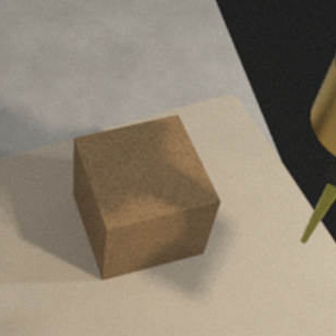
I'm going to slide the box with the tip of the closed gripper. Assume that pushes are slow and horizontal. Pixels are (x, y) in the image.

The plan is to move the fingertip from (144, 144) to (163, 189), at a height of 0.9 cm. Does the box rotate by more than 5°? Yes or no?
Yes
